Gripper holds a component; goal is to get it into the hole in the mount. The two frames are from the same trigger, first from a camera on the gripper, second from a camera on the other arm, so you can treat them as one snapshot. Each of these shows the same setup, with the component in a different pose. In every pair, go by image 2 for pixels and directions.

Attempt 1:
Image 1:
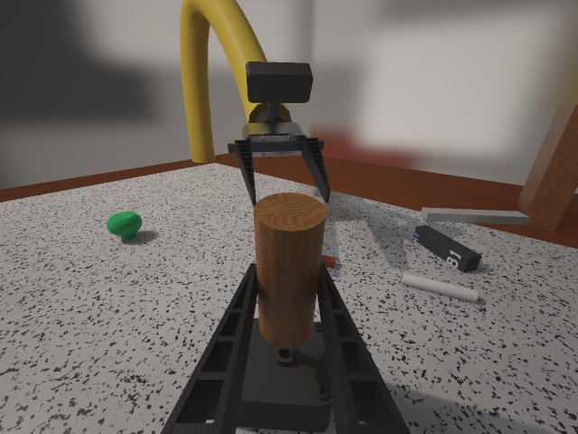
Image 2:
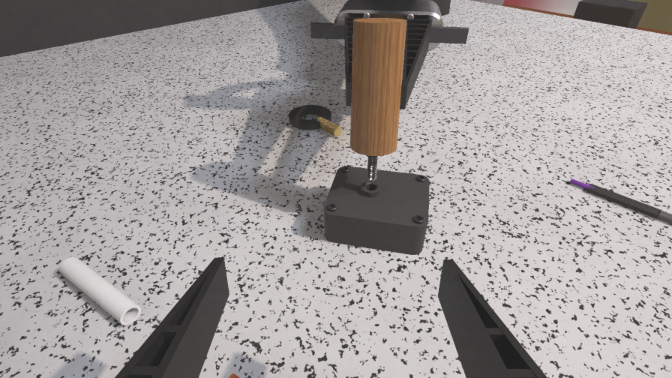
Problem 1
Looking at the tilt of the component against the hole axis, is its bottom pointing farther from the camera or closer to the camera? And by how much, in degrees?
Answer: closer, 9 degrees

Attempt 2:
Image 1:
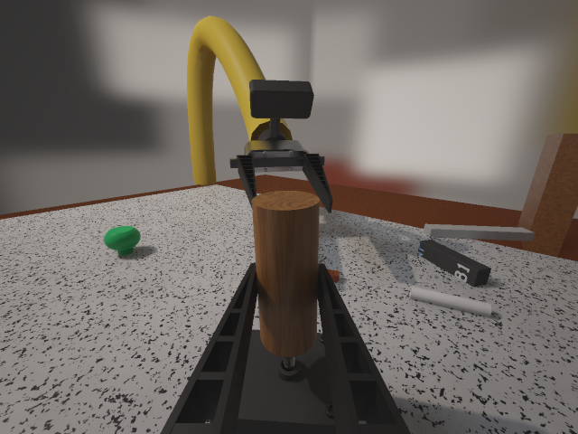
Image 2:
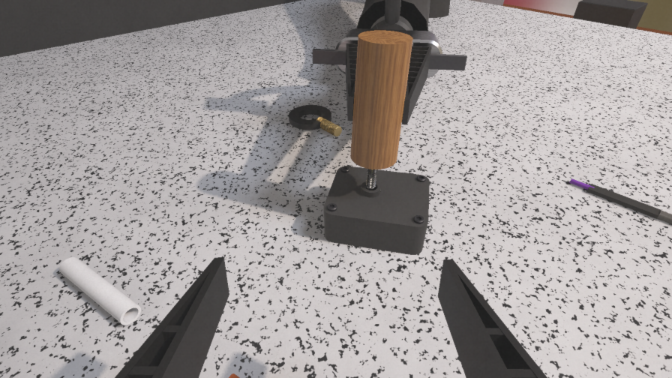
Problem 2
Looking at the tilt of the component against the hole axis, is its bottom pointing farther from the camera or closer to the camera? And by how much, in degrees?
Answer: closer, 2 degrees
